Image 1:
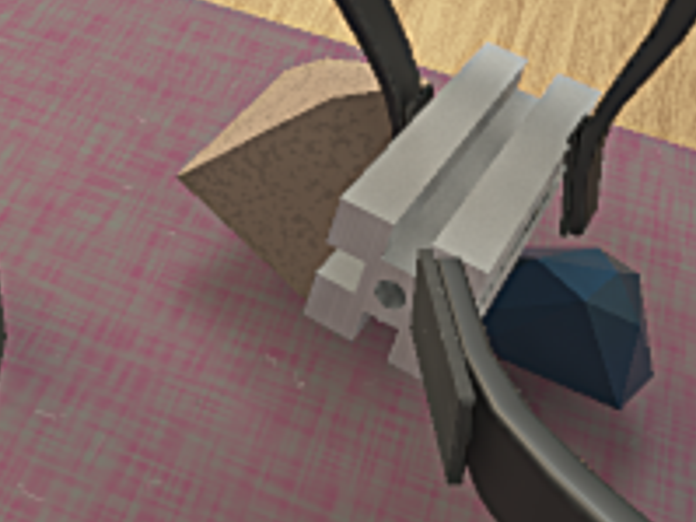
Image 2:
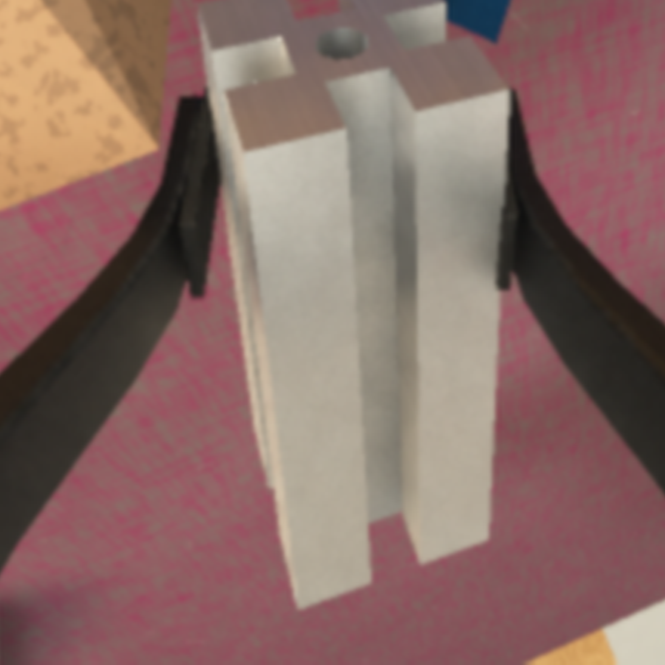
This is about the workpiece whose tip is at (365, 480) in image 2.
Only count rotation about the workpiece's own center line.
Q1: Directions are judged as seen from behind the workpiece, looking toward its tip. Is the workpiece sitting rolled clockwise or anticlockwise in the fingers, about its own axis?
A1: anticlockwise
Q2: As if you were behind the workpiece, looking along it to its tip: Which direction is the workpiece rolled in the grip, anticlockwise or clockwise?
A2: anticlockwise
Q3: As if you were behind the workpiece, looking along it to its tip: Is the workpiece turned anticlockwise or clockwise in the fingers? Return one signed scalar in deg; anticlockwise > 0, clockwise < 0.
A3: 16
